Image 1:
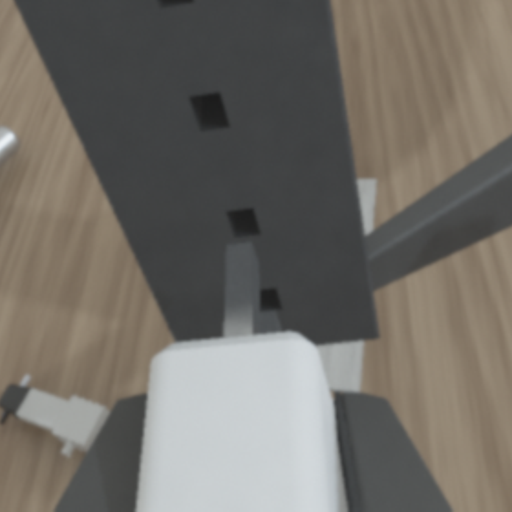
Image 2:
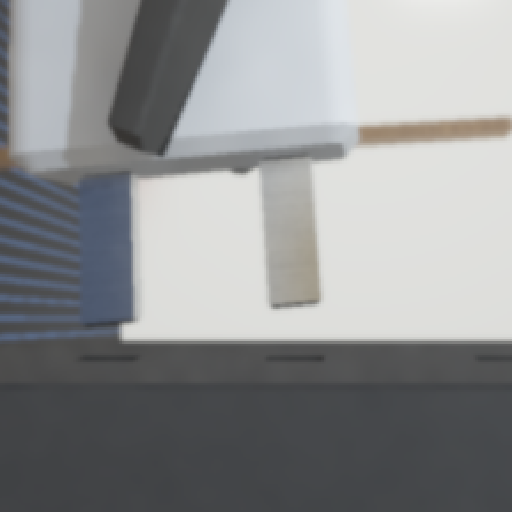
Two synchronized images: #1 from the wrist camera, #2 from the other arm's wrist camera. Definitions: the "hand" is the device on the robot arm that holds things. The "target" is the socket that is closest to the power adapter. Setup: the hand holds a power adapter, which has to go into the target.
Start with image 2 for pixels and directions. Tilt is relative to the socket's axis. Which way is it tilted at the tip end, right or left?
right

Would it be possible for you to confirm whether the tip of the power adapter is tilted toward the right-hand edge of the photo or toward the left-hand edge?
It is tilted toward the right-hand edge.

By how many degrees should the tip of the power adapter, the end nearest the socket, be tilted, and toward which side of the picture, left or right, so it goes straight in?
5° to the left

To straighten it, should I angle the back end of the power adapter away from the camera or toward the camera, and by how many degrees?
Toward the camera, 2 degrees

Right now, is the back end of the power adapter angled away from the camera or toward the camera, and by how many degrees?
Away from the camera, 2 degrees
